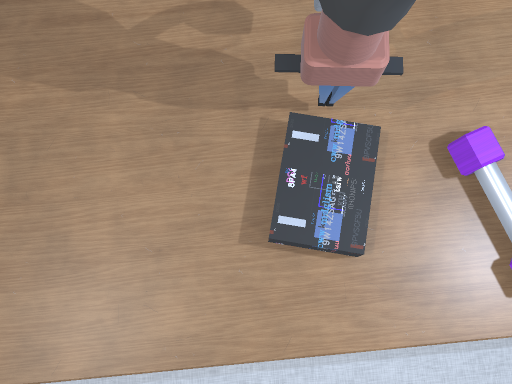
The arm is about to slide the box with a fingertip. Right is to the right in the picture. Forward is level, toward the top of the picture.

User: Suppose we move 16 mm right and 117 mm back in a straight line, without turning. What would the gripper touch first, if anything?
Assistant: The box
